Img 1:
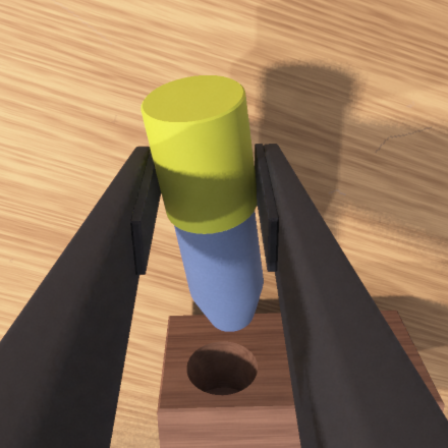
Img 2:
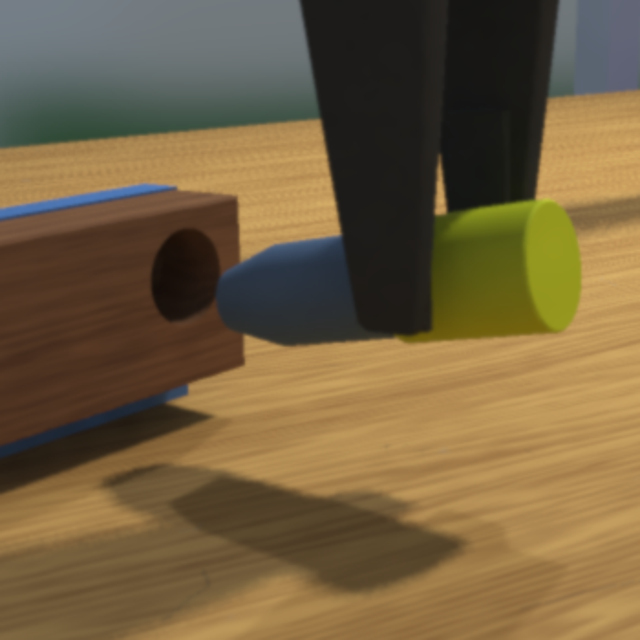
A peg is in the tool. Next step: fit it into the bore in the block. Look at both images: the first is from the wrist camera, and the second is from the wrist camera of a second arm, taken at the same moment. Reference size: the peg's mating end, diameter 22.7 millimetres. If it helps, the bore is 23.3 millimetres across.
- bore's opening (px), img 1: [222, 366]
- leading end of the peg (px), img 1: [231, 312]
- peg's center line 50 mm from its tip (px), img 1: [208, 186]
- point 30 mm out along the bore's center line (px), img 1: [220, 290]
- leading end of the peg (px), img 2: [236, 300]
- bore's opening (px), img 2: [186, 276]
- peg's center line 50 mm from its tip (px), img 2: [430, 279]
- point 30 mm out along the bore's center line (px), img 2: [280, 291]
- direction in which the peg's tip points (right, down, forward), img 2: [-0.77, 0.04, 0.64]
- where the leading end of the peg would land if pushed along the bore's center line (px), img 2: [176, 290]
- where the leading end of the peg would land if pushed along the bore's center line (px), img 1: [232, 360]

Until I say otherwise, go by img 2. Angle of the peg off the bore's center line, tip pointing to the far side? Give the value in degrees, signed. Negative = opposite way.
-3.5

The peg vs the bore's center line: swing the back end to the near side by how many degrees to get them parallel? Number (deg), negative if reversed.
+3.5

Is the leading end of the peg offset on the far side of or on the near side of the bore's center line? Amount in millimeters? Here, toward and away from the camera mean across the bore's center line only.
near side, 2.5 mm

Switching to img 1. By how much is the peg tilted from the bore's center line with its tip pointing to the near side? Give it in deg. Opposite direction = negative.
-10.8

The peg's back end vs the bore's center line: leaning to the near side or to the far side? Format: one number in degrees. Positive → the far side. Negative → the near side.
-10.8
